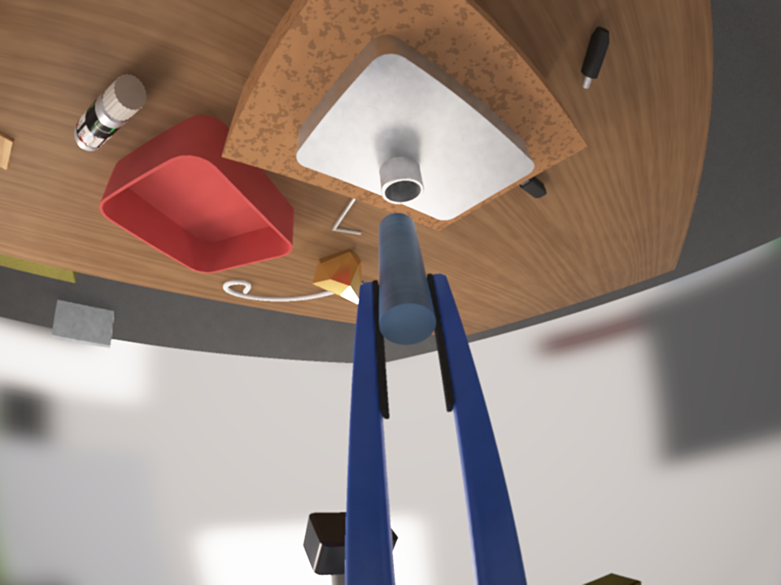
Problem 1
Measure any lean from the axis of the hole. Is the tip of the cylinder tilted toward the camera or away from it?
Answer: away

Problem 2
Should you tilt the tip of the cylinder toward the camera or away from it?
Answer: toward

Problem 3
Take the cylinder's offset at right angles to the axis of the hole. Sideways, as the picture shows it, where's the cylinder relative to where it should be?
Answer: Too far left

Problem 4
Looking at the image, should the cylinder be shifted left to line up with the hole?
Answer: No
